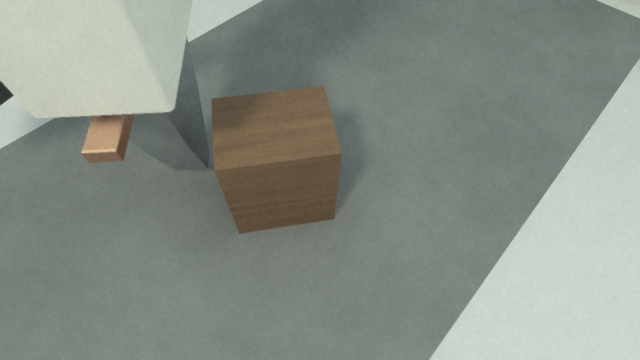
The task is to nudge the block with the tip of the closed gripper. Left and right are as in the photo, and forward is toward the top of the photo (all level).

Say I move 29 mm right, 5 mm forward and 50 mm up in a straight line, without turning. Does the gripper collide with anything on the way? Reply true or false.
true
